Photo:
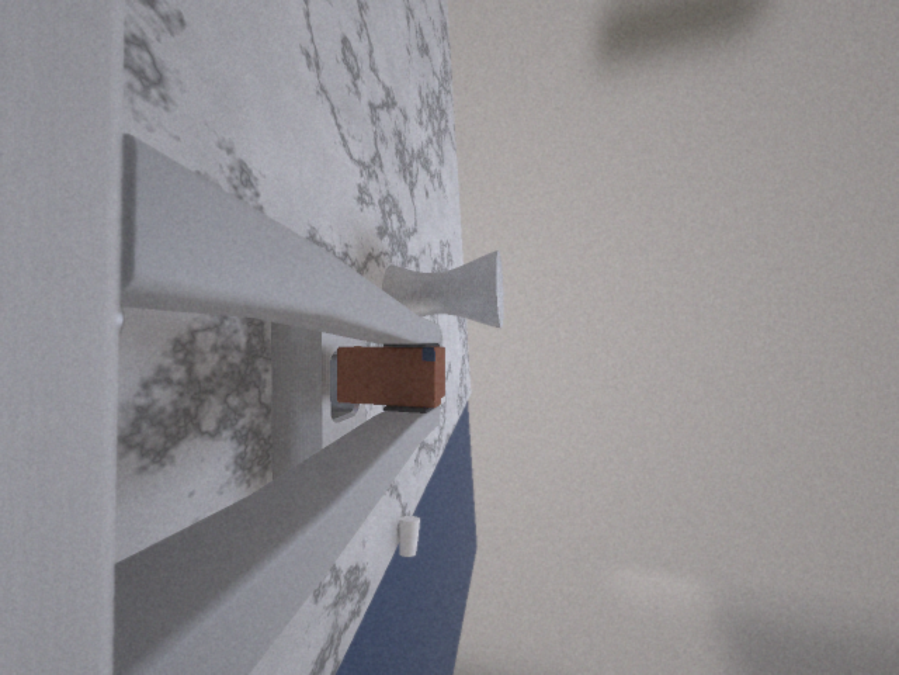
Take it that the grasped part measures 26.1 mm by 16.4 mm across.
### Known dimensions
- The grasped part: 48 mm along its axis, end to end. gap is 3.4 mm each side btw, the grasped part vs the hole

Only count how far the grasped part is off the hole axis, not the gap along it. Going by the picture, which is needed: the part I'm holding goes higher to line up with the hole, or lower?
lower

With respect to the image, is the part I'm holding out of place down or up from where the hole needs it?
up

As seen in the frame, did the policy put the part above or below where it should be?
Above

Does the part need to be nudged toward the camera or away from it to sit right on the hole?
Away from it
